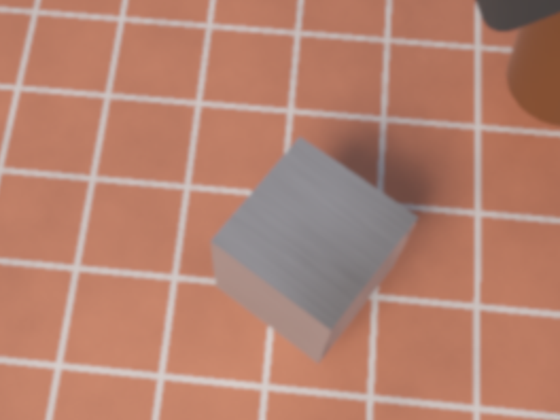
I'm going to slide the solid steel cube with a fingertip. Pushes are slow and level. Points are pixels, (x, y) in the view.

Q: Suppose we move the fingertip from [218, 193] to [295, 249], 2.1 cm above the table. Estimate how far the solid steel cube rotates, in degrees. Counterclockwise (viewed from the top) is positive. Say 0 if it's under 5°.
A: 0
